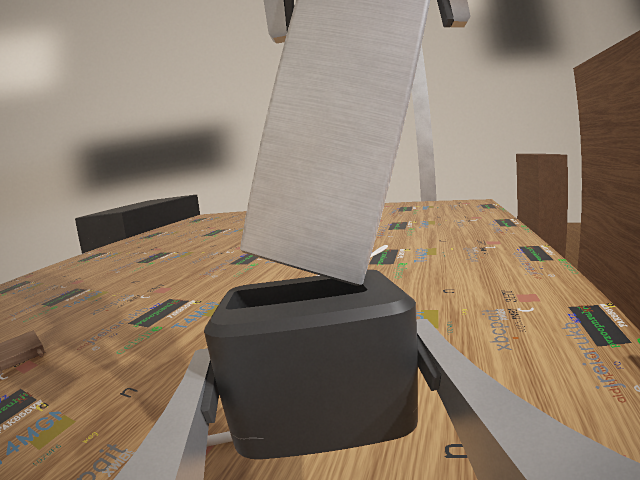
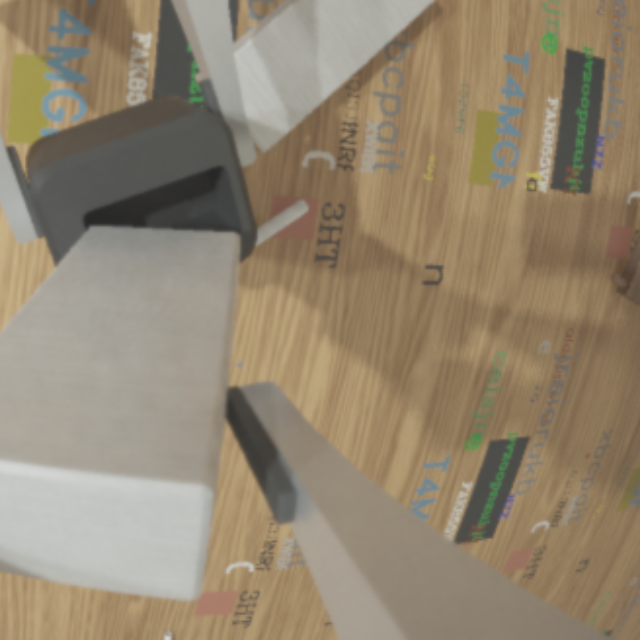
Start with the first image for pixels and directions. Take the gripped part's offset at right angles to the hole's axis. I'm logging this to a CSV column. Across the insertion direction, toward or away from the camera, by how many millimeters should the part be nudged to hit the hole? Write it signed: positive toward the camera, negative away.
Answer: 7.4
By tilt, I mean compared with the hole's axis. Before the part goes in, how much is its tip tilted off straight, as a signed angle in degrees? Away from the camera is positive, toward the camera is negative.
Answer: +8°
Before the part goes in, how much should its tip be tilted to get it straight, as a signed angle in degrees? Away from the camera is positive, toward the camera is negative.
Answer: -8°
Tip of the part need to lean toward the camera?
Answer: Yes
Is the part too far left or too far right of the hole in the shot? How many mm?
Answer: Right, 4.1 mm
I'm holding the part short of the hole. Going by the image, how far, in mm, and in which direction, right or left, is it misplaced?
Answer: 4.1 mm, right
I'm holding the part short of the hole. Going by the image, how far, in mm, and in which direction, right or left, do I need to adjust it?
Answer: 4.1 mm, left
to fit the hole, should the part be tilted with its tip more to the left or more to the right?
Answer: right
